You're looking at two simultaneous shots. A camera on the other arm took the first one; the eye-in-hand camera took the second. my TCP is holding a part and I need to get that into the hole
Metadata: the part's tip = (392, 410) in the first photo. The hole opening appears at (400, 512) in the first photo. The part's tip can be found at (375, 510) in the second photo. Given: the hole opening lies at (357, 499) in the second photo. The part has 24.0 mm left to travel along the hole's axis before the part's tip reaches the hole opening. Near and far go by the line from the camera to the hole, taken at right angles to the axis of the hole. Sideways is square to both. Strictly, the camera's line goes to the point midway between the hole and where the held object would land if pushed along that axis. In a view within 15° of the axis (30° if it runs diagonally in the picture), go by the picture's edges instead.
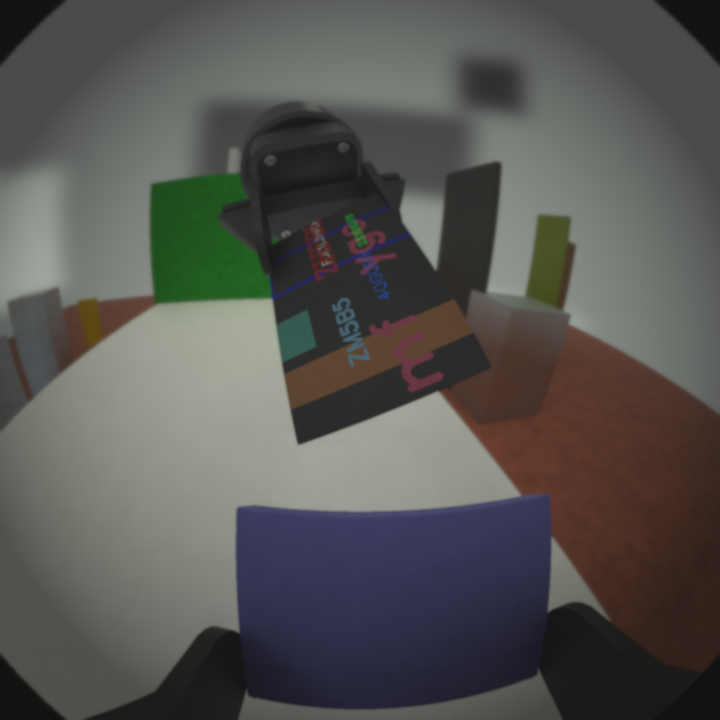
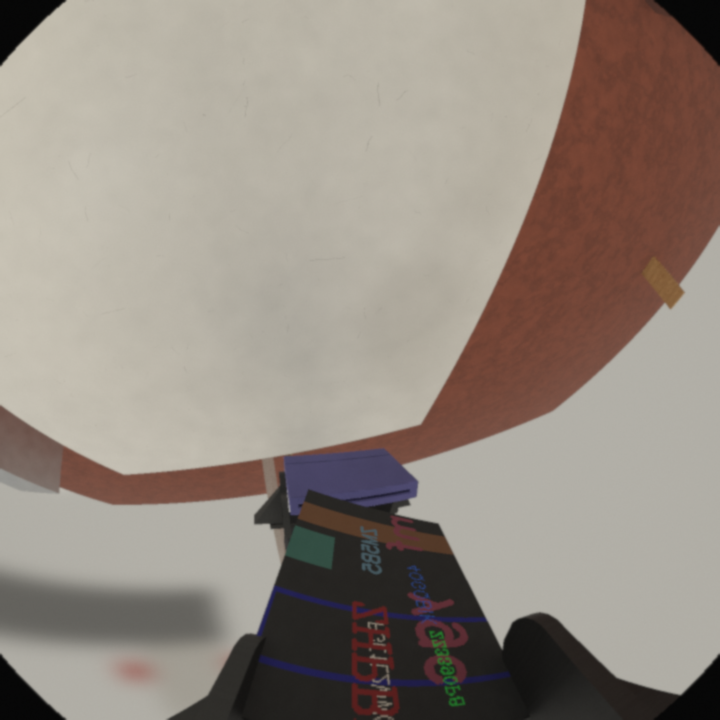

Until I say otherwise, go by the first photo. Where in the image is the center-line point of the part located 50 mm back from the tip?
(342, 272)
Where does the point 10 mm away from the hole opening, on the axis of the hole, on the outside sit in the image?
(399, 463)
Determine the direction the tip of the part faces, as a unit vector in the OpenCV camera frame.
[0.28, 0.83, -0.48]
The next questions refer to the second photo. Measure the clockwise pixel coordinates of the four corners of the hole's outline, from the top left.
(300, 504), (409, 489), (409, 492), (301, 507)
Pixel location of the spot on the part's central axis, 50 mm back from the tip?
(388, 605)
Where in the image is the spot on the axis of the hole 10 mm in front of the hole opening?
(364, 511)
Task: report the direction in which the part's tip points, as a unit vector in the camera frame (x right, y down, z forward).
[-0.01, -0.01, 1.00]
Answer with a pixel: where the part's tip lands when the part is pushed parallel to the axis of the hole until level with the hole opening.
(357, 482)
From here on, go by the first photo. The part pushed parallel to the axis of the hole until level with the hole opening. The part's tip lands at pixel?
(394, 508)
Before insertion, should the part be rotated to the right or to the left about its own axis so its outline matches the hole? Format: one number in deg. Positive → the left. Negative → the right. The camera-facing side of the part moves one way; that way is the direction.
-19
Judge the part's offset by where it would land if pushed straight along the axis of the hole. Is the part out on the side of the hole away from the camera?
Yes
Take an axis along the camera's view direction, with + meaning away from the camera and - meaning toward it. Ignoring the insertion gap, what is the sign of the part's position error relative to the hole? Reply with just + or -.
+
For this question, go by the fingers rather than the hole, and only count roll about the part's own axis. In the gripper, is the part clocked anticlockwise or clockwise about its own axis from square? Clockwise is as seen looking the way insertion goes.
clockwise
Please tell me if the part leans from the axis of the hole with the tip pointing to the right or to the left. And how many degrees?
right, 17°
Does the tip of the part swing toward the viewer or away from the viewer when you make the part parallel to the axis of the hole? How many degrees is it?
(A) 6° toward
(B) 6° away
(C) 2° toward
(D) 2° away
D
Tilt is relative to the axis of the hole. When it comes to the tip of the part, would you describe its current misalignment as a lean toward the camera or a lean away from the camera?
Toward
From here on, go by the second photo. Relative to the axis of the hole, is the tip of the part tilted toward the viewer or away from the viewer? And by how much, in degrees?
away, 11°
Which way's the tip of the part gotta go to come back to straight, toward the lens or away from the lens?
Toward
